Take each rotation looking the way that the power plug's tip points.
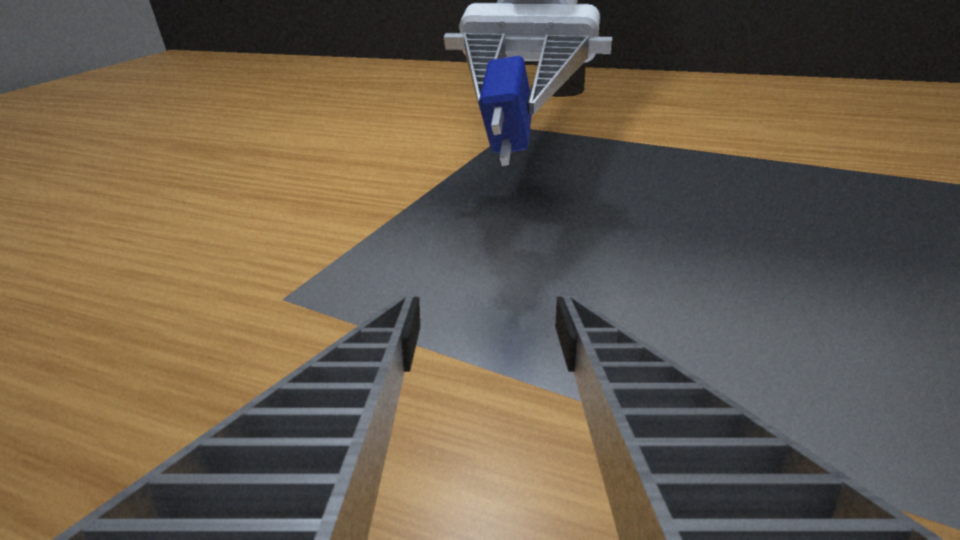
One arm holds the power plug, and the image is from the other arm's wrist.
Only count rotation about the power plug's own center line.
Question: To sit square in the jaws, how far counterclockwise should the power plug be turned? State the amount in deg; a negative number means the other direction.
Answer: 9
